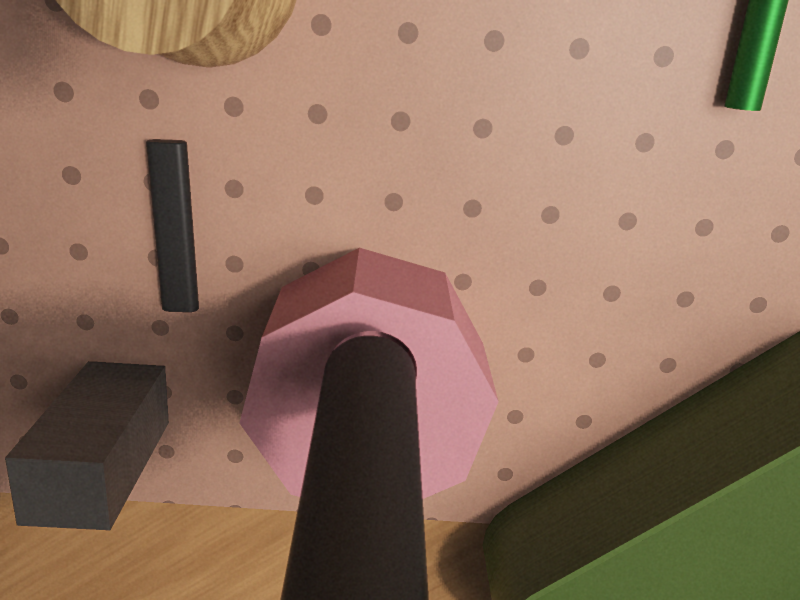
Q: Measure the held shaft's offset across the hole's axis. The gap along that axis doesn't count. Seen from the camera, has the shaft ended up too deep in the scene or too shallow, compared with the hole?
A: Too shallow
